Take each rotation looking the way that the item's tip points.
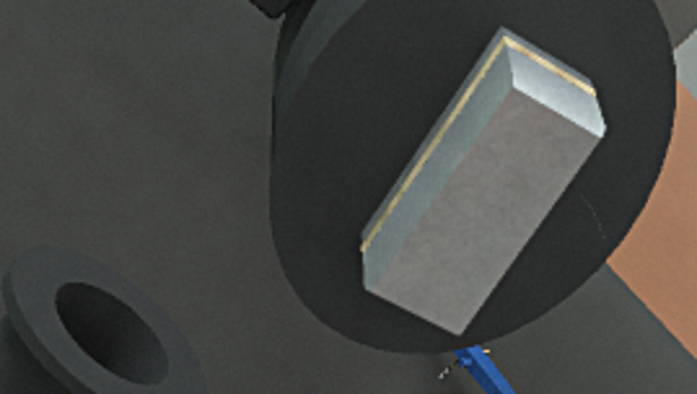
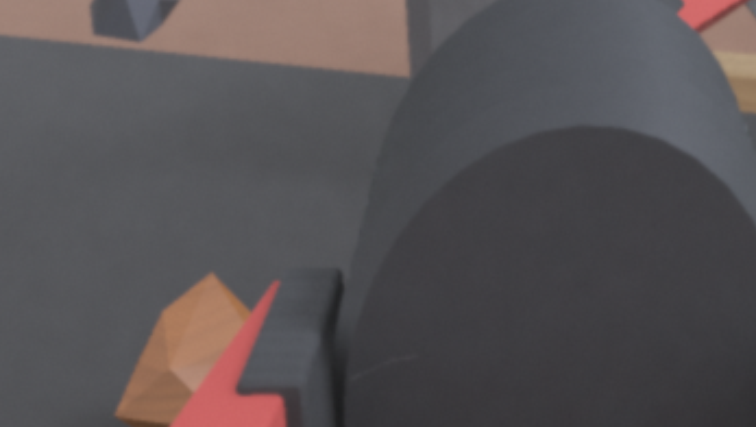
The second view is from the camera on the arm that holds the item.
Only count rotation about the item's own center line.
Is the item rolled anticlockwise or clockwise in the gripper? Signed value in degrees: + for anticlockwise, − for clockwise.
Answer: -11.3
